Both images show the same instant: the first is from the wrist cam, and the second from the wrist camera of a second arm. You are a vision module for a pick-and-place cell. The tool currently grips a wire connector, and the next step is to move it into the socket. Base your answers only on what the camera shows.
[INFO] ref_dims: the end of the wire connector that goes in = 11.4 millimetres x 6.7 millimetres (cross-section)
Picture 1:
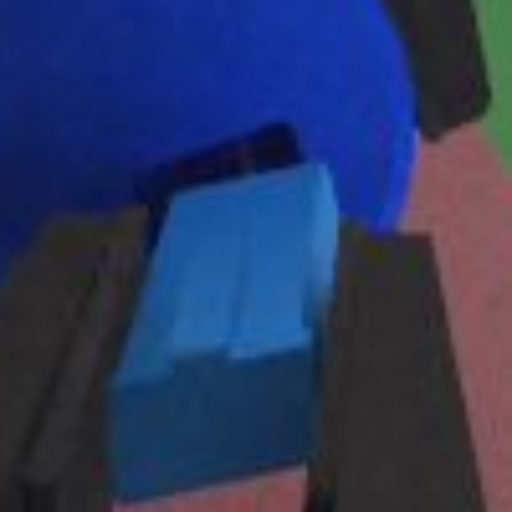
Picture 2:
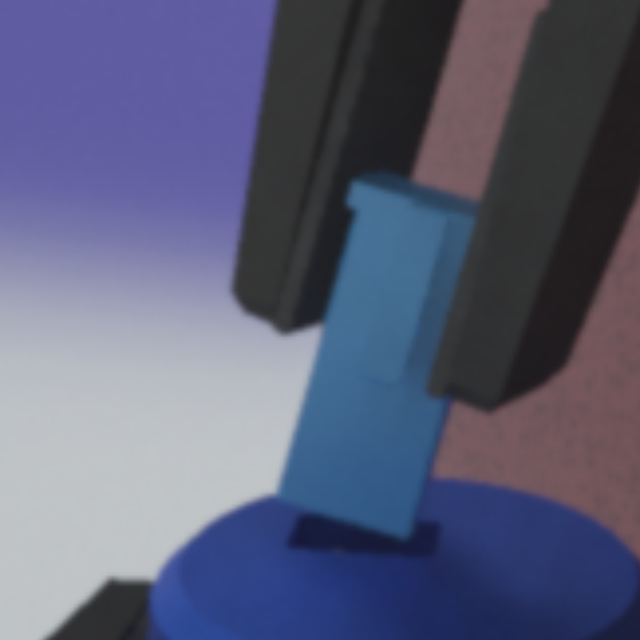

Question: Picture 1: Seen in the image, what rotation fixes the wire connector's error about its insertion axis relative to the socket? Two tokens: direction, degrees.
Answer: anticlockwise 3

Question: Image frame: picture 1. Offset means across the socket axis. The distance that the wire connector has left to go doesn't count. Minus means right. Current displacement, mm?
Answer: -2 mm

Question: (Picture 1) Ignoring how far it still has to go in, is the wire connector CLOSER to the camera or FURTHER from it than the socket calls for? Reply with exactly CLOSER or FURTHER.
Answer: FURTHER

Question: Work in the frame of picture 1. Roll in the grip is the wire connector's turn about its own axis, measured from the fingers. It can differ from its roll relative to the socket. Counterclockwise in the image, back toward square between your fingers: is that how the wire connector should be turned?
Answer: No

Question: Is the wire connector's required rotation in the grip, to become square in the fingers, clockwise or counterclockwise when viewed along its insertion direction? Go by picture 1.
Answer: Clockwise

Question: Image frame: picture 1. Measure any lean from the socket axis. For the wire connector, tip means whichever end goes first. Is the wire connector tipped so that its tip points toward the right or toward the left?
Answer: Its tip points toward the right.

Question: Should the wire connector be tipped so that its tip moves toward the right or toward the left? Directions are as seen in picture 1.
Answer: Its tip should move toward the left.

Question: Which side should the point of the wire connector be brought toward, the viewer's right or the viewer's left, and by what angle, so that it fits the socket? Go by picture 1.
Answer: The viewer's left, 12°
